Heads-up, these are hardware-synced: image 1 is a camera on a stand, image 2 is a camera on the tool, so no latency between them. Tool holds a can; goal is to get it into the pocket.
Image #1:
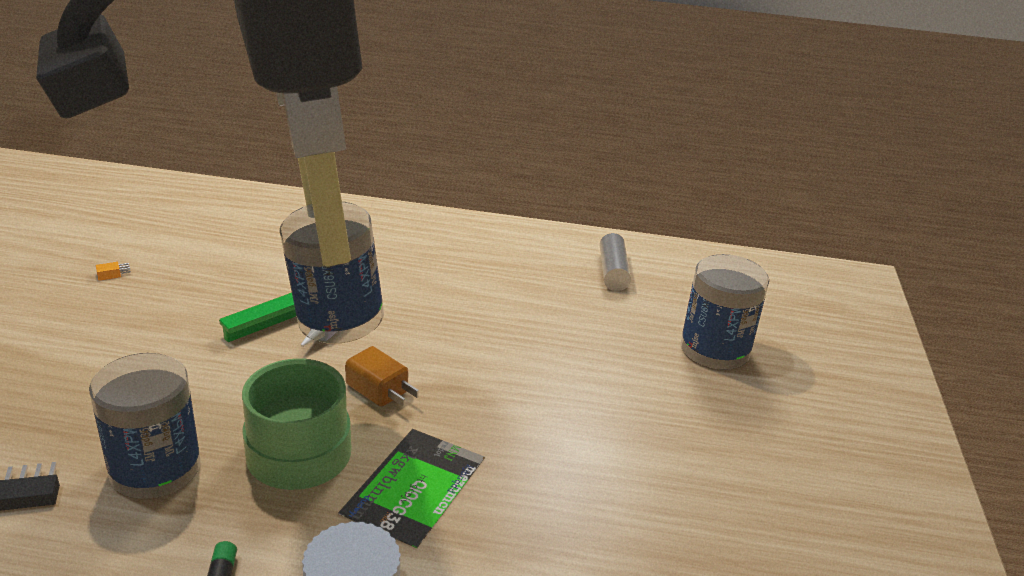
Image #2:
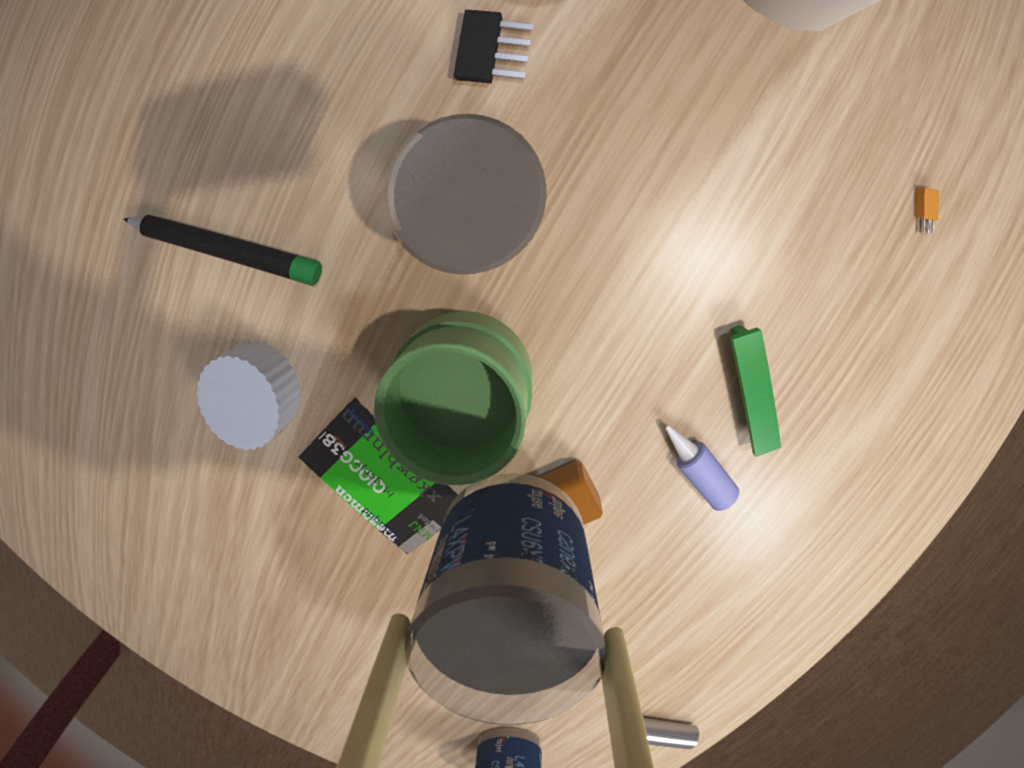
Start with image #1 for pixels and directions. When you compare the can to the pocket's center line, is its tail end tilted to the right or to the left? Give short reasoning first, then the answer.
Leading end at [341, 319]
30 mm back along its center line: [334, 279]
If it were straight, that would be at [340, 279]
The difference has a component of 5.3 px to the left
At about 1.68 px/mm, that's 5.3 / 1.68 = 3.2 mm
Its tail end leans asin(3.2 / 30) = 6° that way, so its leading end points to the right
=> left
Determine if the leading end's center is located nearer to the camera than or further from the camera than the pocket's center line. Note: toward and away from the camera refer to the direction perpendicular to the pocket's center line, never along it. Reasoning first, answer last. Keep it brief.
Image #1: leading end at [341, 319], pocket at [294, 388]
Image #2: leading end at [513, 534], pocket at [448, 418]
Let g be the gap along the axis, d the offset away from image #1's camera, and s the offset to the right in image #1
s ≈ 30.8 mm
In image #1 it looks 40.0 mm out along the axis: 0.78 g + 0.63 d - 0.02 s = 40.0
In image #2 it looks 38.9 mm across the axis (right is positive): 0.97 d + 0.24 s = 38.9
Solving: g = 25.8 mm, d = 32.5 mm
=> further
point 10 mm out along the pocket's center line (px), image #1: [293, 375]
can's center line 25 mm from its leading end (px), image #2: [510, 572]
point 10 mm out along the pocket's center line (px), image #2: [443, 429]
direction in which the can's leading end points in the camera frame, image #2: [0.02, -0.23, 0.97]
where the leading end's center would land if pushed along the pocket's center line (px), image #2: [516, 498]
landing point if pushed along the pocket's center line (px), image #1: [343, 353]
